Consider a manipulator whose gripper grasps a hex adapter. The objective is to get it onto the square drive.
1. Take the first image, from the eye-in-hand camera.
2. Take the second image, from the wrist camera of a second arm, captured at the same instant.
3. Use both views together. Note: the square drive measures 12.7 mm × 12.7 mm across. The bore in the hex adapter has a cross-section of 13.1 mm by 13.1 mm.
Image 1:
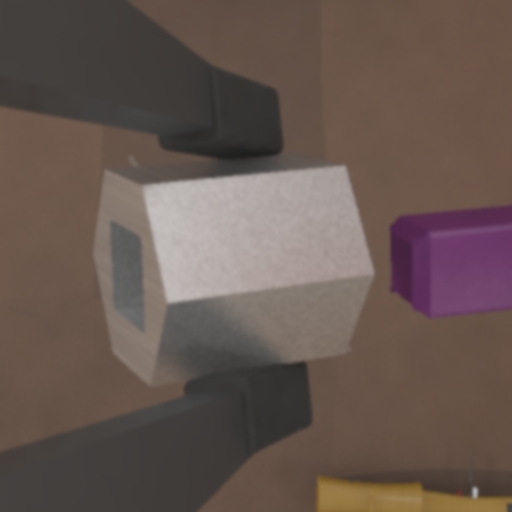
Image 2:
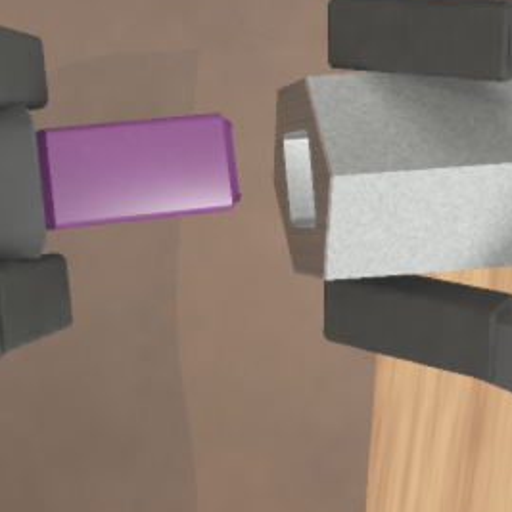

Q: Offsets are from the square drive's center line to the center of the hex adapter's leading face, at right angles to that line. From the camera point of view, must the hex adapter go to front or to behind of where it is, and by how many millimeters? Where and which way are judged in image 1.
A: To front, 0.8 mm

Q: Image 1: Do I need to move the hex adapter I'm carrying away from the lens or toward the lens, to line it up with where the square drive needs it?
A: I need to move it toward the lens.

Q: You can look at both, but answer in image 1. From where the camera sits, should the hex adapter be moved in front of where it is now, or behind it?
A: in front

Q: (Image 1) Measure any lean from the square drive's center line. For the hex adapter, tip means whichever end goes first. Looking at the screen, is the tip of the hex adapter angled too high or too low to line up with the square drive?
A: Too high

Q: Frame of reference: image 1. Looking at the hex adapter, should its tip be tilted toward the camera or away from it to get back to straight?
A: toward

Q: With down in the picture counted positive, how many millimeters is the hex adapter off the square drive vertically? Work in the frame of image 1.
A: -3.6 mm

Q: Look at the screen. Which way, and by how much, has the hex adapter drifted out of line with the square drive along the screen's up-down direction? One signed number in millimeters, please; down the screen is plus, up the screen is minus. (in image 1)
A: -3.6 mm
